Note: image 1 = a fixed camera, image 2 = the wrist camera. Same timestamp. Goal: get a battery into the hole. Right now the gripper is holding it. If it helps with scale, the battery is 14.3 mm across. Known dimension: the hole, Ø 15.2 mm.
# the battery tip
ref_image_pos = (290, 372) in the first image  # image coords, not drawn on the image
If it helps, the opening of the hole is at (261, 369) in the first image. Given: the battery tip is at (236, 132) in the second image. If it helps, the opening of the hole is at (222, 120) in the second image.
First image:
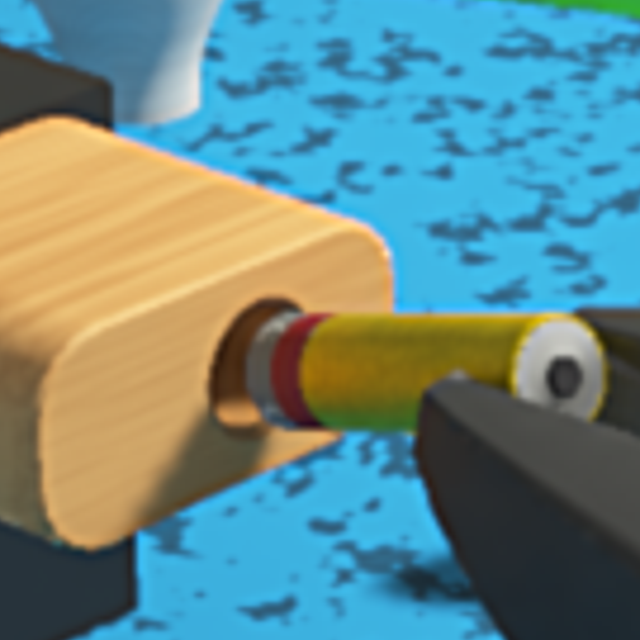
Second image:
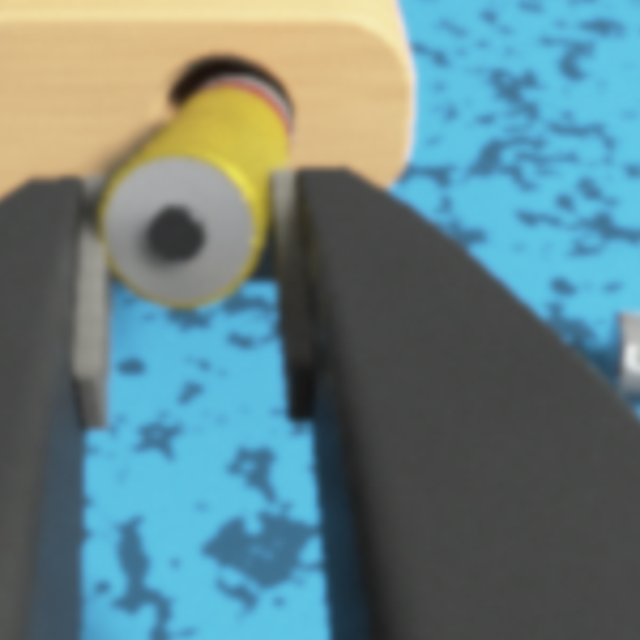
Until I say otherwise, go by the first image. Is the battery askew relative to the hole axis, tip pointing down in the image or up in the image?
Down
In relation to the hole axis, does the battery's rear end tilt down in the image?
No
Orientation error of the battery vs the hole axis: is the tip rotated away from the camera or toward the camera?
Away
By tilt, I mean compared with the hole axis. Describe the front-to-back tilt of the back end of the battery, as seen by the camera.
Leaning toward the camera
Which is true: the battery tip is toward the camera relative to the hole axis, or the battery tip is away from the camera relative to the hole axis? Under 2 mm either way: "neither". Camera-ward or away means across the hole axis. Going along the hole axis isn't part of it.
neither
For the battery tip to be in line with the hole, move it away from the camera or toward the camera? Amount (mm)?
Toward, 1.5 mm
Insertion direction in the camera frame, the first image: [-0.74, -0.34, 0.57]
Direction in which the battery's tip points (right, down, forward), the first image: [-0.65, -0.10, 0.75]
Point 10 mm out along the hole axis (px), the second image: (220, 158)
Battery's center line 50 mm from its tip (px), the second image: (178, 231)
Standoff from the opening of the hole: 3.3 mm
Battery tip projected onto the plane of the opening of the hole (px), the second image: (236, 121)
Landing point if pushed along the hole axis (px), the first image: (271, 364)
